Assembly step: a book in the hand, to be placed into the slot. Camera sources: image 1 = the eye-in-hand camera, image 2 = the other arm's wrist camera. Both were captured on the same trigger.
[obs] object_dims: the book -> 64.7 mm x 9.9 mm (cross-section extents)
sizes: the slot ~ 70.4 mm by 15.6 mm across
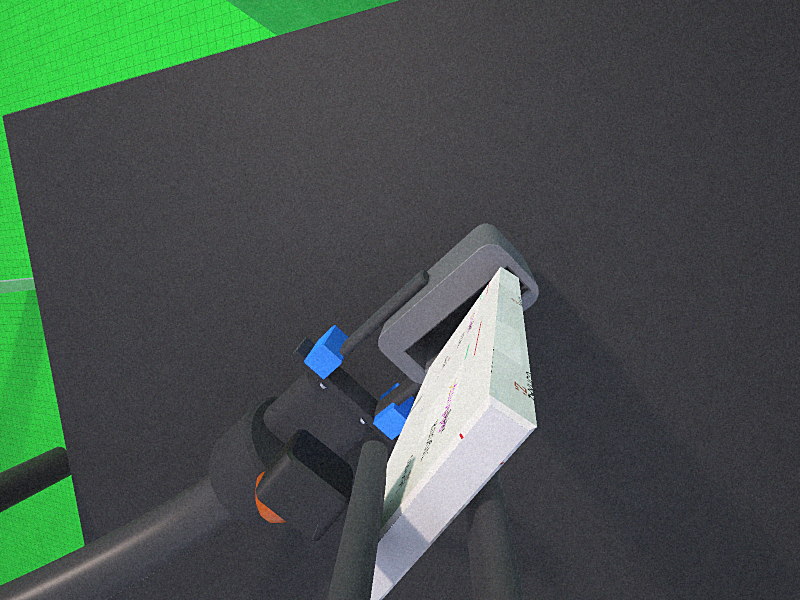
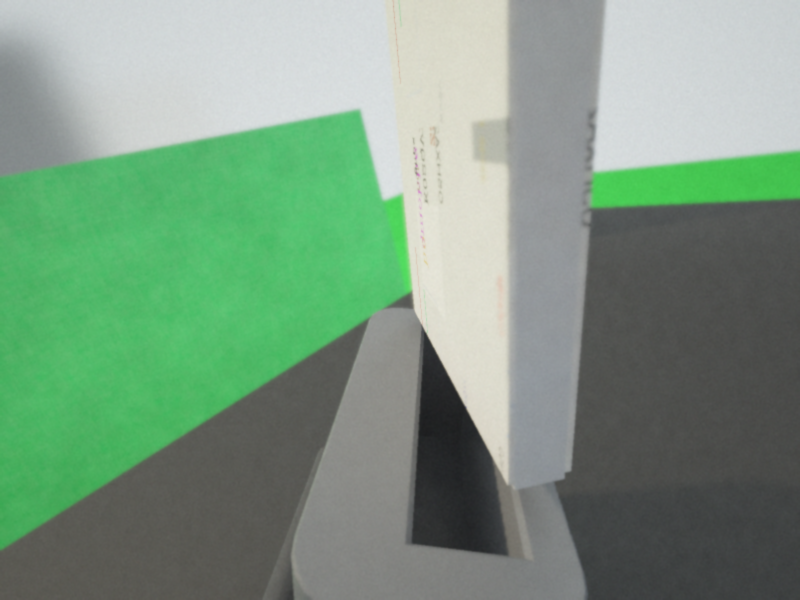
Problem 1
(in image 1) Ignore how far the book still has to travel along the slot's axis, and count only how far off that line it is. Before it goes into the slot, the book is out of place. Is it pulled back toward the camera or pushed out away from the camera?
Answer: Pulled back

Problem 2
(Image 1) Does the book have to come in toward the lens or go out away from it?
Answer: out

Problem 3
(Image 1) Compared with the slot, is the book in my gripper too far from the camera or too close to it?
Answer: It's too close to the camera.

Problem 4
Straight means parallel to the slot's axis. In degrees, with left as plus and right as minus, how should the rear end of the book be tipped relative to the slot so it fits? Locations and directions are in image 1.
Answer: -6°

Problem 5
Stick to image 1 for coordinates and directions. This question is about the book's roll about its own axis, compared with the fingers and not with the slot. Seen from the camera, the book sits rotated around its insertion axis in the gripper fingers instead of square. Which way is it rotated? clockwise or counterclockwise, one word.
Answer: clockwise

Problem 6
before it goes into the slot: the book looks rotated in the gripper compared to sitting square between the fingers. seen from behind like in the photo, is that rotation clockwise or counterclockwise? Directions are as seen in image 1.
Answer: clockwise

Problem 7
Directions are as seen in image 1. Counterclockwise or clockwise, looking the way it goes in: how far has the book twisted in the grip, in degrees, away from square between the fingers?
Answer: clockwise, 27 degrees

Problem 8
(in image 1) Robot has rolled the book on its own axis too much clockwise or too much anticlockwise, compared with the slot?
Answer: anticlockwise

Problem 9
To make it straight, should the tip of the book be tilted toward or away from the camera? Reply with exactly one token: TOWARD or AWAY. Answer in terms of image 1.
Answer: TOWARD

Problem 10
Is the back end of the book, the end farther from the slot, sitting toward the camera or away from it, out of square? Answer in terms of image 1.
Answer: Toward the camera

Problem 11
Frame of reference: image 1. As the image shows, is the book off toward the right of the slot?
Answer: Yes

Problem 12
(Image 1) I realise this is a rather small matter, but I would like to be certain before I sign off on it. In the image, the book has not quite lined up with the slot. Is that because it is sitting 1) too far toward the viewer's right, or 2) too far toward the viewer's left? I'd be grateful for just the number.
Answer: 1
